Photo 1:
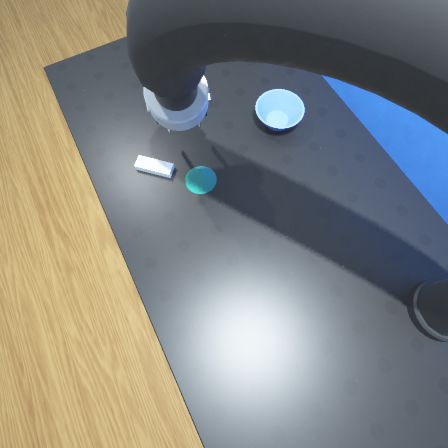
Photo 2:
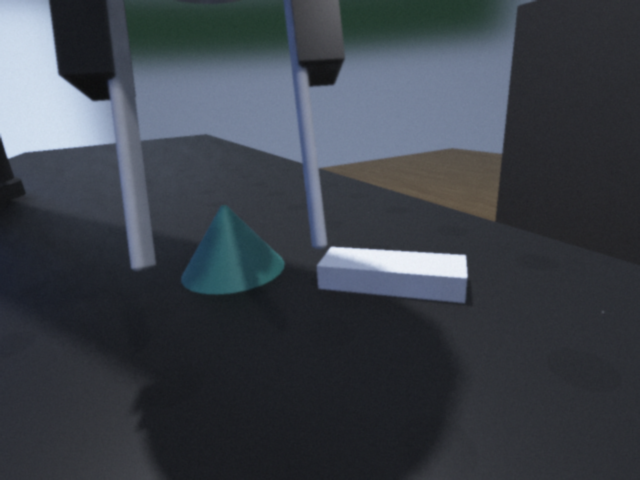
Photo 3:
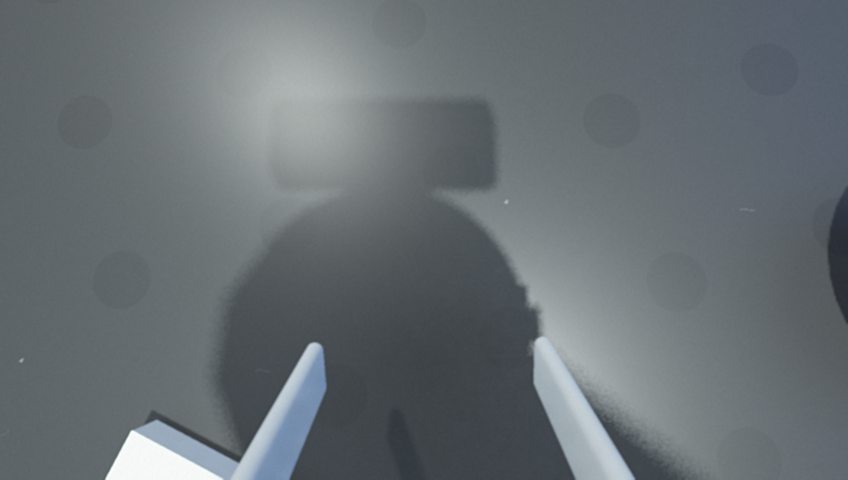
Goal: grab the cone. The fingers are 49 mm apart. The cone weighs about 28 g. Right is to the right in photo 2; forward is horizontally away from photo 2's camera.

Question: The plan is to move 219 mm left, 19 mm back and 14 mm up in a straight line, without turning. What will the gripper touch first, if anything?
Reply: Nothing
